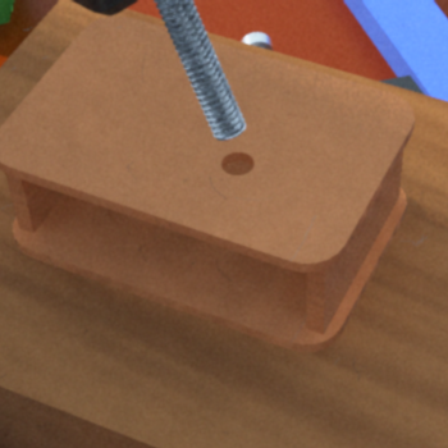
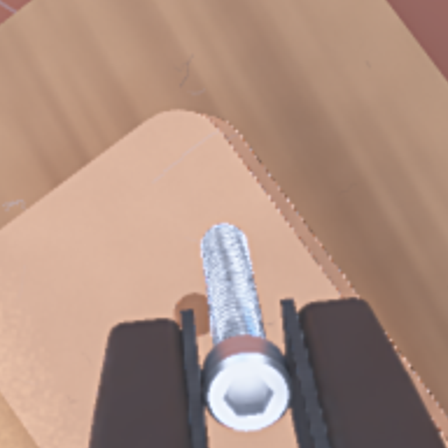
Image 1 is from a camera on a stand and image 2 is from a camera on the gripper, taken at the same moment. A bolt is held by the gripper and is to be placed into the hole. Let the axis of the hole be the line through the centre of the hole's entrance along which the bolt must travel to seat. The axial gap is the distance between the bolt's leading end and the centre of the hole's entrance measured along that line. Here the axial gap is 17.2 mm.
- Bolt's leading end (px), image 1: (230, 131)
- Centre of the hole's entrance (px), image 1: (237, 163)
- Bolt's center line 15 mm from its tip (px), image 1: (191, 40)
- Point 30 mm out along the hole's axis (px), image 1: (229, 10)
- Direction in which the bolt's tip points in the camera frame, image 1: [0.35, 0.74, 0.58]
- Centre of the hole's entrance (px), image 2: (195, 314)
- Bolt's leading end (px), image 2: (223, 243)
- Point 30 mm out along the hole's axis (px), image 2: (152, 347)
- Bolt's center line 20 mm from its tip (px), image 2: (237, 330)
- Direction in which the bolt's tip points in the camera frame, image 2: [0.01, -0.38, 0.93]
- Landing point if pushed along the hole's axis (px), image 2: (241, 235)
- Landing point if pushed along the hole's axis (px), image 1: (235, 214)
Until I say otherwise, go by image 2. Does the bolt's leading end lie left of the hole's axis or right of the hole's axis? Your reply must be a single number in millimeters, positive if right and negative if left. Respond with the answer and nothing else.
5.5
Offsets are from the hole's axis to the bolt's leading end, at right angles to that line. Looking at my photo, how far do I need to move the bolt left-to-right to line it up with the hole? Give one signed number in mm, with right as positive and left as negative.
-5.5 mm
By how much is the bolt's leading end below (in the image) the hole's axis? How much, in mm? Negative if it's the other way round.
-9.6
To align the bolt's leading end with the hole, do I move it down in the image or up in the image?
Down
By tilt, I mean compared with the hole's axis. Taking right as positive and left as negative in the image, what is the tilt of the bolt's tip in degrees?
-10°
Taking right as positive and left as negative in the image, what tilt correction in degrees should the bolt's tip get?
10°
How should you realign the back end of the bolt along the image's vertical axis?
Tilt it up
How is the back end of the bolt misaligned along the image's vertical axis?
Tilted down
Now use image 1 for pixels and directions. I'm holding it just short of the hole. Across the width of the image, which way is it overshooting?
To the left.
